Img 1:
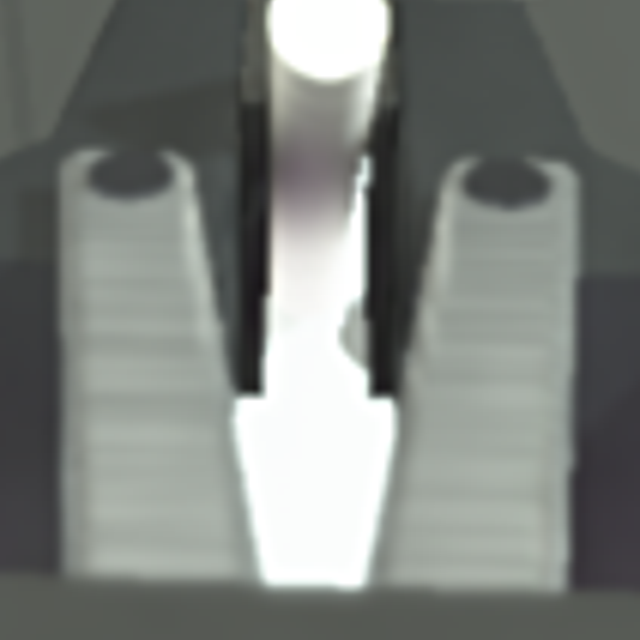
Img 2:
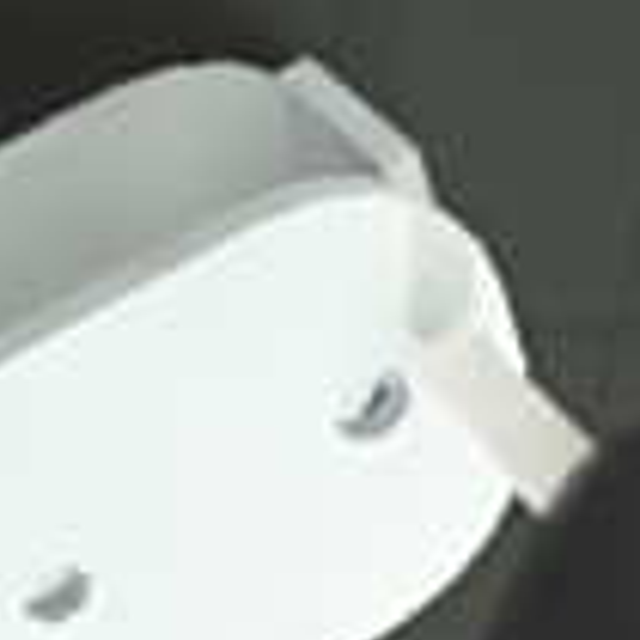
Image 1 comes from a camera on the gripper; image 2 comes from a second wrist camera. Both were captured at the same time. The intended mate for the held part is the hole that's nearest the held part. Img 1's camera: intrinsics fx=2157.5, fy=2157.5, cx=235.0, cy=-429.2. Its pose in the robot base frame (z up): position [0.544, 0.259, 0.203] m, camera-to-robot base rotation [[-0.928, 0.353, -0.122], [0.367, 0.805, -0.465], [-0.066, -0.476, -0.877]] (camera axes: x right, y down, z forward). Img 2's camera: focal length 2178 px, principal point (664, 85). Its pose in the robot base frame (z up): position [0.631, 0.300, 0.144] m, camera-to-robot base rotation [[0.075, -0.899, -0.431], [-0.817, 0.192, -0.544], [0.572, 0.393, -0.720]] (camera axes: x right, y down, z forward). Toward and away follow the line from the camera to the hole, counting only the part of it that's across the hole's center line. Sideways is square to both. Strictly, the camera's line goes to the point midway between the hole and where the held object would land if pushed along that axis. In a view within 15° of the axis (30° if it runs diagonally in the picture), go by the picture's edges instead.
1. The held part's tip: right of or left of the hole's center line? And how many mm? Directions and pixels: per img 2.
Right, 6.7 mm
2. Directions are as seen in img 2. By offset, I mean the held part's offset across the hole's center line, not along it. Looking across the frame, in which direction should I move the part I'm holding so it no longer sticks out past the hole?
To the left.
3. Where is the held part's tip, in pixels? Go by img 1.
(306, 279)
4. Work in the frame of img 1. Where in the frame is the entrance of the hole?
(378, 330)
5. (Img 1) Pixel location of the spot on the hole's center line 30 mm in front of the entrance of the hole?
(374, 257)
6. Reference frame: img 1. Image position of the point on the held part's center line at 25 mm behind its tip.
(312, 205)
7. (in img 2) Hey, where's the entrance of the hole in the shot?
(374, 405)
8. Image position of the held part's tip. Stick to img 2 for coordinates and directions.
(455, 361)
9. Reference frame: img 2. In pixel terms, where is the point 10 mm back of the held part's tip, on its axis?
(523, 433)
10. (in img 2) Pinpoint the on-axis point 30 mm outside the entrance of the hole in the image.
(586, 627)
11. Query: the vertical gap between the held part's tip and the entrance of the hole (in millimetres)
2.8 mm
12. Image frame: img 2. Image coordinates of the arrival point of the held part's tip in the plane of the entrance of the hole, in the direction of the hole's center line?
(437, 343)
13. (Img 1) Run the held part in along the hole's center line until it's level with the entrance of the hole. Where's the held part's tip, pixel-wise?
(307, 285)
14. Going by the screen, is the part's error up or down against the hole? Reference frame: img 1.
The error is up on the screen.
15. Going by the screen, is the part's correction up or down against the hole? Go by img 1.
The correction is down on the screen.
